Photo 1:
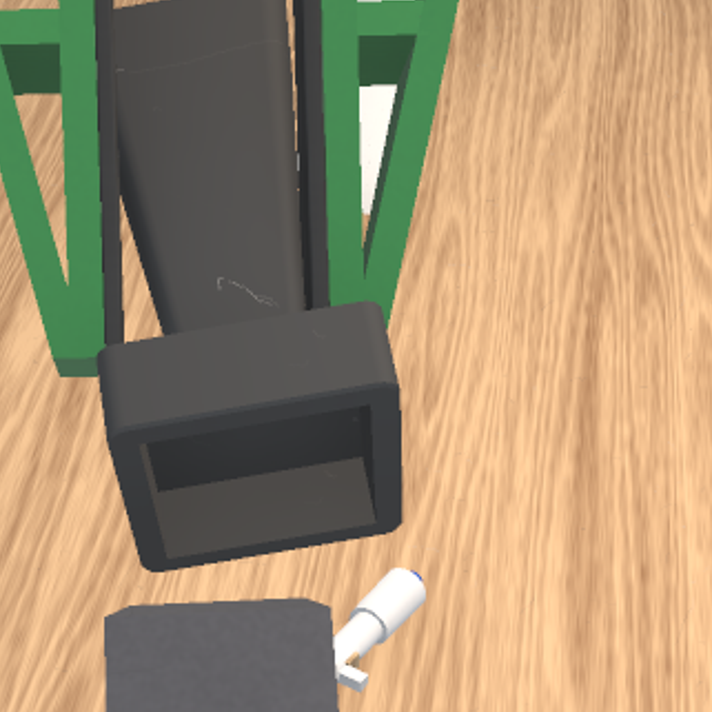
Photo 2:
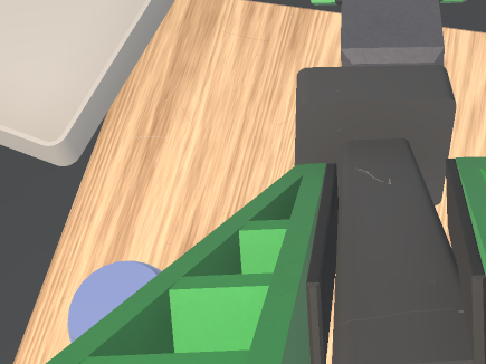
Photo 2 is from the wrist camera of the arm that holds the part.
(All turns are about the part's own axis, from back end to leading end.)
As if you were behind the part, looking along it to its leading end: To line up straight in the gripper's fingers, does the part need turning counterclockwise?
yes
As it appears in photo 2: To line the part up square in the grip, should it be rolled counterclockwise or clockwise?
counterclockwise
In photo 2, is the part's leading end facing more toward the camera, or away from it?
away
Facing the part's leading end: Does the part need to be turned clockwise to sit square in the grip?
yes
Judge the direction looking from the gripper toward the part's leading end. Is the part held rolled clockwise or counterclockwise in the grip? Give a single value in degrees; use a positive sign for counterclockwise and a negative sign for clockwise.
-6
